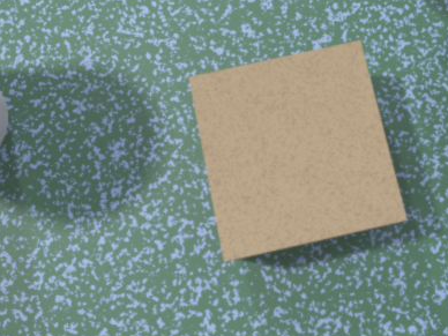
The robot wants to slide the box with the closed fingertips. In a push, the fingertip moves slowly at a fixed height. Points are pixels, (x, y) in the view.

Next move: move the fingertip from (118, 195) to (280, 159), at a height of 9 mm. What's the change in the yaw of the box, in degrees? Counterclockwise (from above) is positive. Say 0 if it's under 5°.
0
